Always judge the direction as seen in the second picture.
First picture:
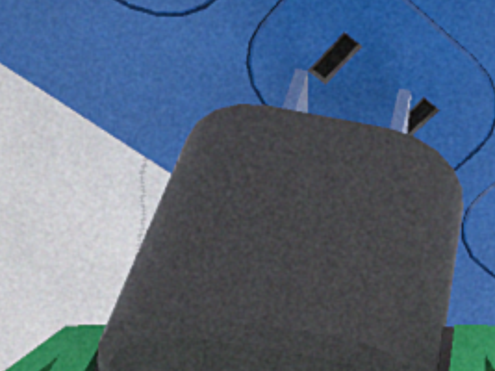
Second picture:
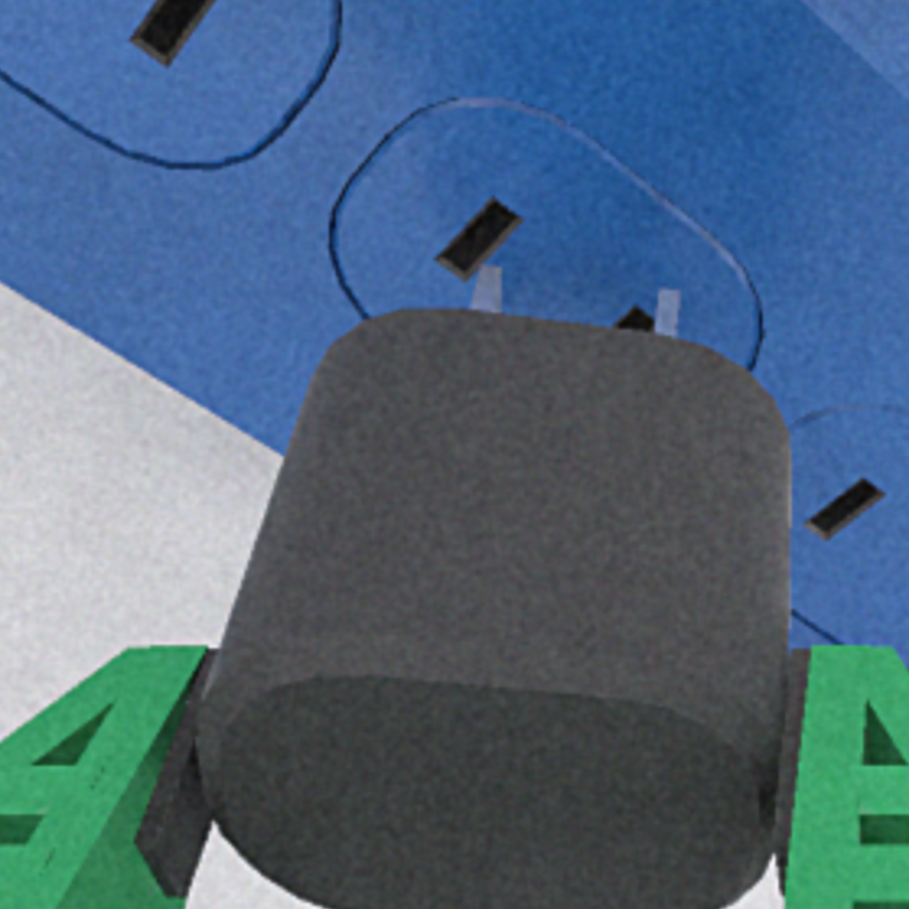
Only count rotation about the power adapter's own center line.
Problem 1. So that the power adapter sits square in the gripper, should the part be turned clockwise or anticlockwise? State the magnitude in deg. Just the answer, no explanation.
Anticlockwise, 11 deg
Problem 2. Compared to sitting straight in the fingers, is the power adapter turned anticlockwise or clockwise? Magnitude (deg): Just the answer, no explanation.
Clockwise, 11 deg
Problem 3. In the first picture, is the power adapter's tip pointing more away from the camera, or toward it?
Away
